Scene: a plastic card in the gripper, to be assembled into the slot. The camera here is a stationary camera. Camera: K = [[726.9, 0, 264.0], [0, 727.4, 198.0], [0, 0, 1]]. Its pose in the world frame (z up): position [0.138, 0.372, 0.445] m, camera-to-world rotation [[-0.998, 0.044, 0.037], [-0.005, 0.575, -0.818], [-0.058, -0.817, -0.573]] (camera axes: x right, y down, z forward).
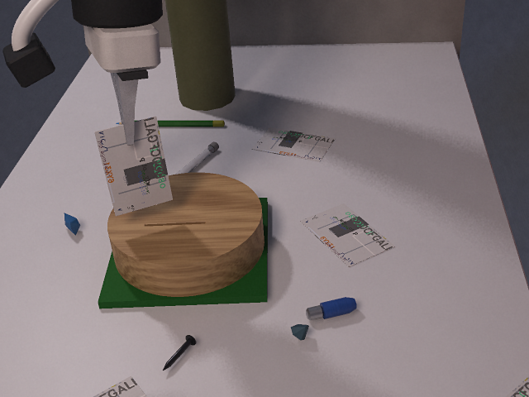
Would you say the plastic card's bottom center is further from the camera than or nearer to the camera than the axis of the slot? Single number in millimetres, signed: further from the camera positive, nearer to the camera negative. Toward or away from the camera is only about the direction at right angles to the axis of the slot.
7

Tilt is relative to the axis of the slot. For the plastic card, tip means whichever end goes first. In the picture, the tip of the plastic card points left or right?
right

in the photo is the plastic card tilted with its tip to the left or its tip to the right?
right

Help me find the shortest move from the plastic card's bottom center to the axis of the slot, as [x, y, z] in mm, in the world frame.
[-25.8, 0.9, 0.0]

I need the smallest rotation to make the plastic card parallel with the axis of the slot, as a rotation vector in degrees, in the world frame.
[-2, -2, 0]

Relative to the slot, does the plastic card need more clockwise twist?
Yes.

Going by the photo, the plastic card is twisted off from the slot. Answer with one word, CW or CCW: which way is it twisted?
CCW

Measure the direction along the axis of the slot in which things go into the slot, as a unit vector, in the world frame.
[0.00, 0.00, -1.00]
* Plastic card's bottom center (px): (144, 207)
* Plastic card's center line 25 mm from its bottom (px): (139, 184)
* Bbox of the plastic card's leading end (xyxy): [116, 199, 171, 216]
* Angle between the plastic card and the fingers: 9°
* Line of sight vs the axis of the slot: 54°
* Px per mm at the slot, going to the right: 1.1
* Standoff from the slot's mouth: 19 mm
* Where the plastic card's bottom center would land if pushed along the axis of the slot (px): (147, 224)
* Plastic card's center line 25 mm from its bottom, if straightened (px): (140, 185)
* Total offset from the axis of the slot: 26 mm
